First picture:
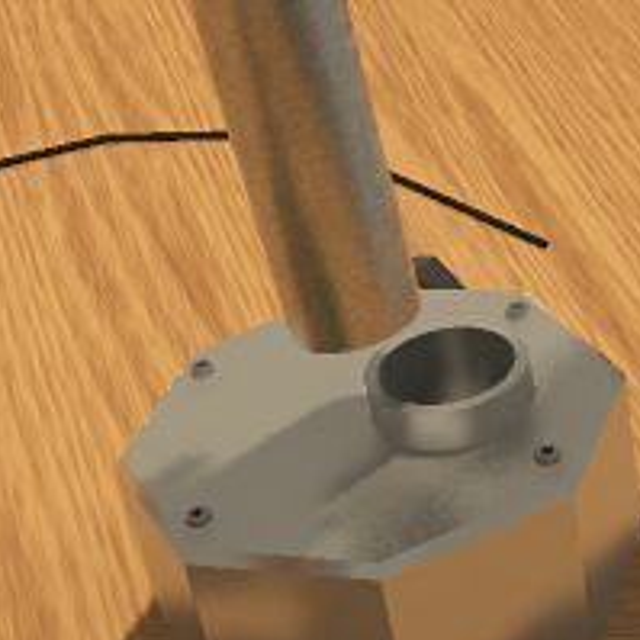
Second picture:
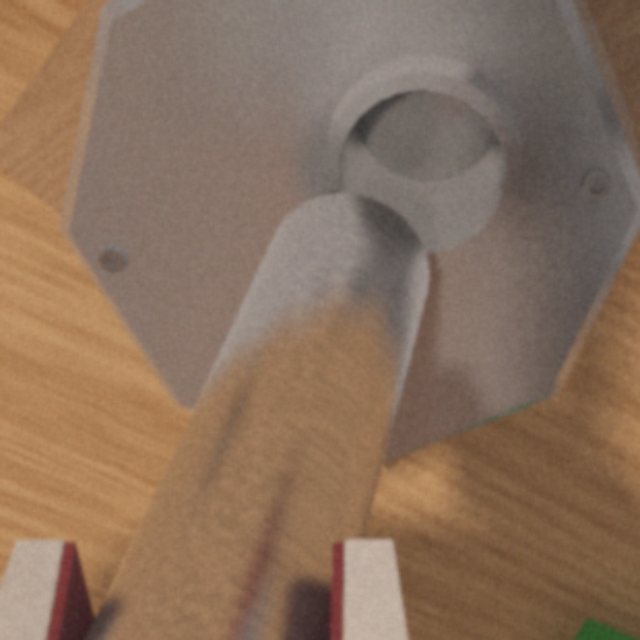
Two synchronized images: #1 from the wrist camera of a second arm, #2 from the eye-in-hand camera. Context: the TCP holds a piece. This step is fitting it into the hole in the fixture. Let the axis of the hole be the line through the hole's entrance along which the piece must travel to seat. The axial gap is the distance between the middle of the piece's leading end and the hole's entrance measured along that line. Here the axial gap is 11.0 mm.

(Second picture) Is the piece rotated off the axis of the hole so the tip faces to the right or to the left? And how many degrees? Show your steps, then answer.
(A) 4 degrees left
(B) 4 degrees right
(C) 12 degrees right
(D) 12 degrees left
Tip at (348, 271)
50 mm back along its center line: (273, 480)
If it were straight, that would be at (311, 477)
The difference has a component of 36.7 px to the left
At about 9.45 px/mm, that's 36.7 / 9.45 = 3.9 mm
Its back end leans asin(3.9 / 50) = 4° that way, so its tip points to the right
Final answer: B

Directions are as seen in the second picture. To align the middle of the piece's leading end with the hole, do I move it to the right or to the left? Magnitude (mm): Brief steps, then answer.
Tip at (348, 271), hole at (421, 174)
Gap along the axis ≈ 11.0 mm
Pushed straight in, it lands at (354, 237)
Its miss has a component of 57.1 px to the left
Scale that way ≈ 7.27 px/mm
Offset = 57.1 / 7.27 = 7.9 mm
Final answer: Right, 7.9 mm

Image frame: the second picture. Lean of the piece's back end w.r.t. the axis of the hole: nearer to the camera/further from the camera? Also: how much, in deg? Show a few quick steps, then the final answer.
If it were straight, the piece would be seen about 25° from end-on
It's seen about 27° from end-on
Its back end leans 27 - 25 = 2° further from the camera, so its tip points nearer to the camera
Final answer: Further, 2 degrees

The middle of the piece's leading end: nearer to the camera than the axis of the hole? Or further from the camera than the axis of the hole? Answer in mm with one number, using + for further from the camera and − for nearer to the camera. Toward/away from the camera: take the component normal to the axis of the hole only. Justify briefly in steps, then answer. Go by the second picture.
The second picture: tip at (348, 271), hole at (421, 174)
The first picture: tip at (355, 317), hole at (446, 364)
Let g be the gap along the axis, d the offset away from the second picture's camera, and s the offset to the right in the second picture
s ≈ -7.8 mm
In the second picture it looks 13.1 mm out along the axis: 0.36 g + 0.93 d + 0.05 s = 13.1
In the first picture it looks 9.9 mm out along the axis: 0.85 g - 0.28 d - 0.44 s = 9.9
Solving: g = 11.0 mm, d = 10.3 mm
Final answer: 10.3
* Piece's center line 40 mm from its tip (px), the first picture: (288, 73)
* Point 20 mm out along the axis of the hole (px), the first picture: (427, 254)
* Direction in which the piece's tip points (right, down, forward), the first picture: [0.25, 0.73, 0.64]
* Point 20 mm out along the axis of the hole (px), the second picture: (415, 236)
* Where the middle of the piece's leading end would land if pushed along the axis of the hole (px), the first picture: (367, 376)
